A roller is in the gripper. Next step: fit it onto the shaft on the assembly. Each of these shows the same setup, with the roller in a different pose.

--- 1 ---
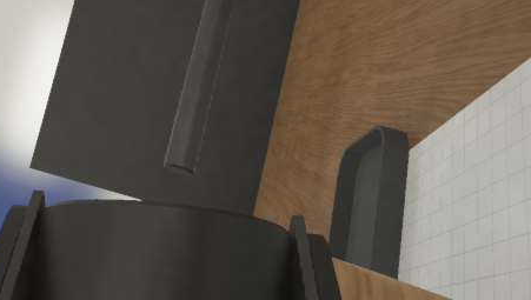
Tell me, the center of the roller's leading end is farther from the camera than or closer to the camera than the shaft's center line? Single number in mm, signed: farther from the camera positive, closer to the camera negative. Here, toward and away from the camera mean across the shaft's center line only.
-3.7
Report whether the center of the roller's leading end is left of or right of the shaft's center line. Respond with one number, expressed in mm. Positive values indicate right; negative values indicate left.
-0.2
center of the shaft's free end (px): (178, 171)

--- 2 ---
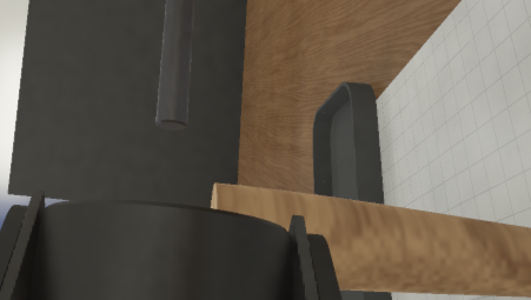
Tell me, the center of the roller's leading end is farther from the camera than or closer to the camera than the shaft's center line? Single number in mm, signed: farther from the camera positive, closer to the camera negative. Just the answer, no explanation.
0.0
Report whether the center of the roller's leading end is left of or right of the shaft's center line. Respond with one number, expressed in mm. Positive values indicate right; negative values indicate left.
0.0
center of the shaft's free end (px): (171, 126)

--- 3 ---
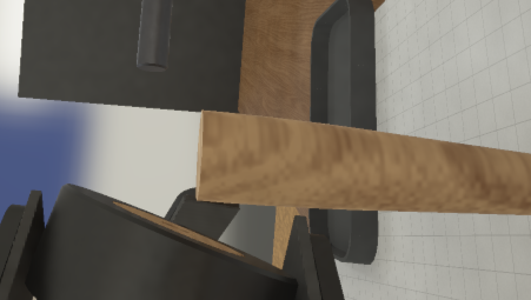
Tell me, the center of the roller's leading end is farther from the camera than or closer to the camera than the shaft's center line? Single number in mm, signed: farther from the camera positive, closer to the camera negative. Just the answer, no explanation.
-0.3
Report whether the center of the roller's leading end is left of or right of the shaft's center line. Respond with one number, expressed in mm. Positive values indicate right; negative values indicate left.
8.1
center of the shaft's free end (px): (151, 68)
